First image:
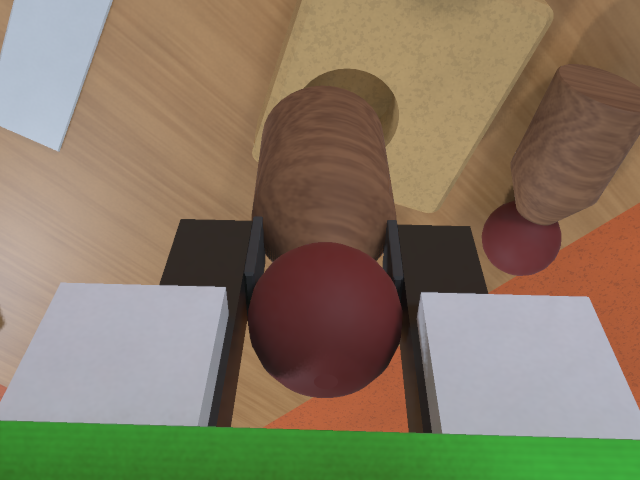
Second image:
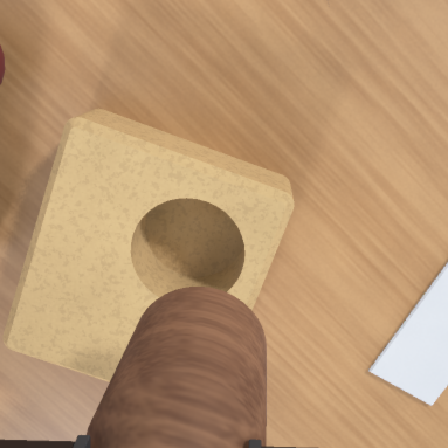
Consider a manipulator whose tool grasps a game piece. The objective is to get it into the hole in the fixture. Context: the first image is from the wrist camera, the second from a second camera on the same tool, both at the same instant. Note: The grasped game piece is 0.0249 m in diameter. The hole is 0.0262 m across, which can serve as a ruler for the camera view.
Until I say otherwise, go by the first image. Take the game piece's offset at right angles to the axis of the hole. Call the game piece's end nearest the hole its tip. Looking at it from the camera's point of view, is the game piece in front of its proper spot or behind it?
front

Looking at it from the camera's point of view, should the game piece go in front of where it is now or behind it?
behind

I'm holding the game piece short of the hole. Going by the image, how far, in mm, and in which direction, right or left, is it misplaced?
5.3 mm, left

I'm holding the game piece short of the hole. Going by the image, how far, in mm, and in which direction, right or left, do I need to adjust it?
5.3 mm, right

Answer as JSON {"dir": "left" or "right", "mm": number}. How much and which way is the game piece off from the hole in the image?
{"dir": "left", "mm": 5.3}
